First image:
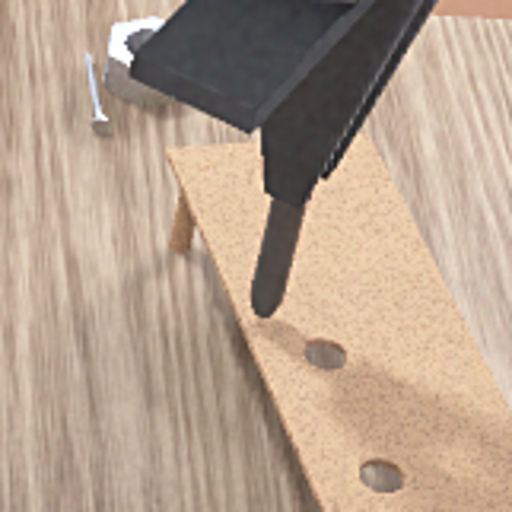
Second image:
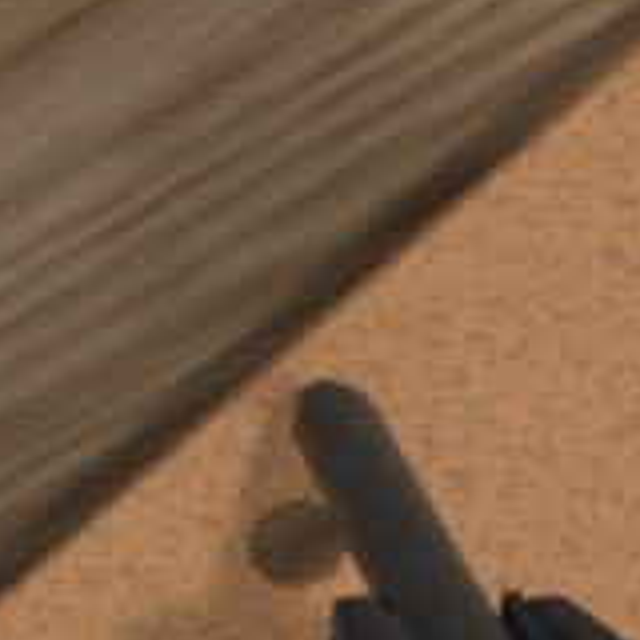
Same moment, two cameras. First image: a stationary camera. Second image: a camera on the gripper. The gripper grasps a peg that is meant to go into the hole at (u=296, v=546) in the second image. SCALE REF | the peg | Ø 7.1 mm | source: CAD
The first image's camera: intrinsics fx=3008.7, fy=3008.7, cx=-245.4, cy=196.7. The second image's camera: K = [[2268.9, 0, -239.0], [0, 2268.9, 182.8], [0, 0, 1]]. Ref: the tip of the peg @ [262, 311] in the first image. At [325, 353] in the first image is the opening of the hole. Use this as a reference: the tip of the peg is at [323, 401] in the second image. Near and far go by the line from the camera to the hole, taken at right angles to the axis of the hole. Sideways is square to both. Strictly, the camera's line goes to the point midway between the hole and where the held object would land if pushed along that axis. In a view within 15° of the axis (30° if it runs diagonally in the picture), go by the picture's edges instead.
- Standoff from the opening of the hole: 2.4 mm
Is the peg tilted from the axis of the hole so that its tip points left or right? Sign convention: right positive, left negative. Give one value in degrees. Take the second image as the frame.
0
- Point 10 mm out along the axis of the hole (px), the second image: [322, 607]
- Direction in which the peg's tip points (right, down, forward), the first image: [-0.06, 0.75, 0.66]
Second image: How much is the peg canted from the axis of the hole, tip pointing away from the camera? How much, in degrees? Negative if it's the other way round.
0
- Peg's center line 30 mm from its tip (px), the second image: [422, 586]
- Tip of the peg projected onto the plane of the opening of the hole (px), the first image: [260, 319]
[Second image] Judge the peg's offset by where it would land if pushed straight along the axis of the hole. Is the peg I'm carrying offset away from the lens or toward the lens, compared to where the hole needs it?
It's offset toward the lens.
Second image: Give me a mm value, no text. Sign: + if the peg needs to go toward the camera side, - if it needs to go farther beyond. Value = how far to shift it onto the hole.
-13.2
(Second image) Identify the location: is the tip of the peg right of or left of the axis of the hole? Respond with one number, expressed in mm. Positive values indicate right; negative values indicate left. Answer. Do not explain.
7.3
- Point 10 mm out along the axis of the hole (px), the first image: [335, 318]
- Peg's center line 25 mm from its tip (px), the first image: [284, 219]
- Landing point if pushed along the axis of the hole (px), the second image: [317, 389]
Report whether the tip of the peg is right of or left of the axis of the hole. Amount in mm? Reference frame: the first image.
Left, 14.3 mm
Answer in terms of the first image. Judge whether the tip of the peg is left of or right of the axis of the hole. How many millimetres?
Left, 14.3 mm
